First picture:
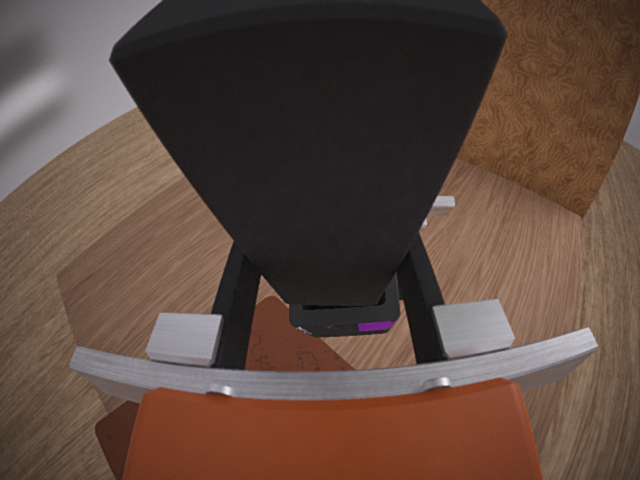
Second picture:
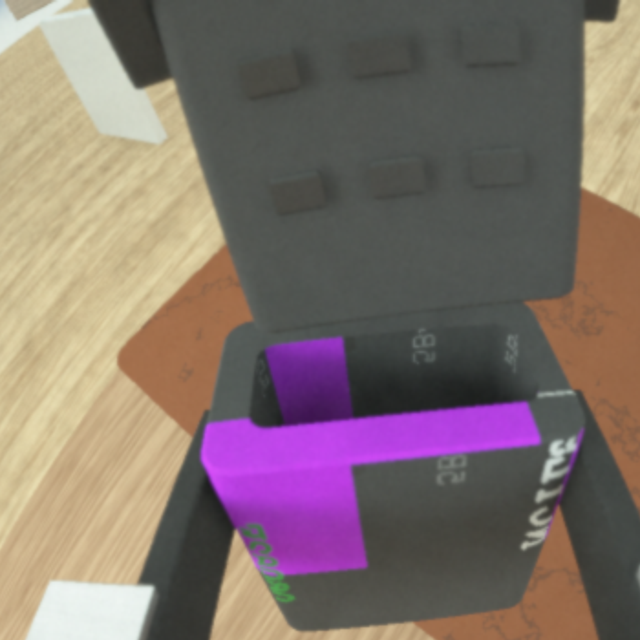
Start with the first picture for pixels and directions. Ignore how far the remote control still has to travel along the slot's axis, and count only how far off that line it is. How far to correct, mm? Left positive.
-3.2 mm

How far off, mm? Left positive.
3.2 mm

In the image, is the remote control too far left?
Yes

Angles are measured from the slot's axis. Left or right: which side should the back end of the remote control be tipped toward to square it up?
Left

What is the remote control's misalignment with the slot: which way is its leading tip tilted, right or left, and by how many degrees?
Left, 5 degrees

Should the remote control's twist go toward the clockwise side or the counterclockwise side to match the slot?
counterclockwise

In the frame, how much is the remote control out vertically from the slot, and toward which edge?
1.8 mm, toward the bottom edge

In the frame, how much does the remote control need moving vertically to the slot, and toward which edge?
1.8 mm, toward the top edge

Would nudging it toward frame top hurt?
No

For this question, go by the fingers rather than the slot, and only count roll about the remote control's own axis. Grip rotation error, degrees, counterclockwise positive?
-4°

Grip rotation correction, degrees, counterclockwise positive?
+4°
